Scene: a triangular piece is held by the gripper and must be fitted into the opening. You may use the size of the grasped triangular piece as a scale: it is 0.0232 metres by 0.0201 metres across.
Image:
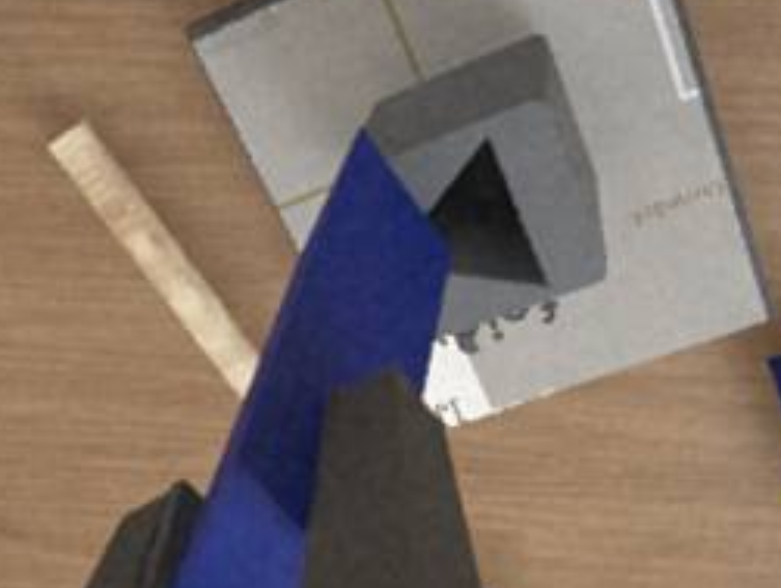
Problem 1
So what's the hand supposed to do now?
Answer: Tilt the triangular piece's back end 8° toward the camera, pivoting on its tip. Twist it 10° clockwise, as seen from its back end. Move the triangular piece 15.3 mm right. Then guide it straight in.
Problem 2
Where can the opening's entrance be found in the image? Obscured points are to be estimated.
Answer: [473, 230]
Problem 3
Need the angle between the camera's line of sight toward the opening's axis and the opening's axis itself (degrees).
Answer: 21°
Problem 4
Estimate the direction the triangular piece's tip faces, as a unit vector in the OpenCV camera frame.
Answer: [0.10, -0.65, 0.75]
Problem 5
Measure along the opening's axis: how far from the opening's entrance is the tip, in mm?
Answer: 2.2 mm
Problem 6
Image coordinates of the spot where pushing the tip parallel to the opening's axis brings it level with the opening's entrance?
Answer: [373, 205]
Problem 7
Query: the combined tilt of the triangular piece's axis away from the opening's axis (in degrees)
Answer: 8°
